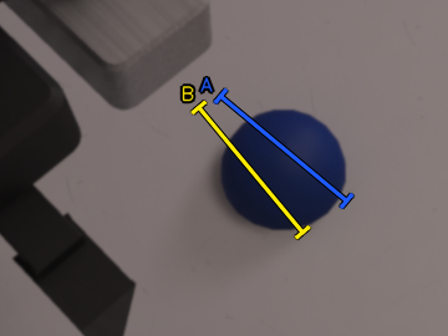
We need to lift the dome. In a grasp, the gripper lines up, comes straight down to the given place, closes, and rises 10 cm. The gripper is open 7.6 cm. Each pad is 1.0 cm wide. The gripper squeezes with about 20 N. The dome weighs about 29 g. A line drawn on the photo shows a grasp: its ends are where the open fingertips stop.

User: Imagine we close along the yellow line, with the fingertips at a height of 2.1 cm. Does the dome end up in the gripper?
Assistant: No
